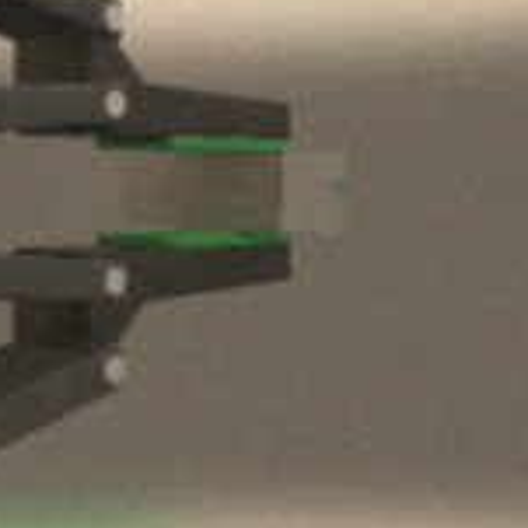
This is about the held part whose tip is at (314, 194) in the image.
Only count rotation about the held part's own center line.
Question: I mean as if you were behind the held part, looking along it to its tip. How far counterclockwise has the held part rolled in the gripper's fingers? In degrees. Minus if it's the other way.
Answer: 2

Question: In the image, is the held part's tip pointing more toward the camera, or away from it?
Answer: toward

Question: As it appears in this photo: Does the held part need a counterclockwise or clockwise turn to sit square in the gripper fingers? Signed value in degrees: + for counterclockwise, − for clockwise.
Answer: 2
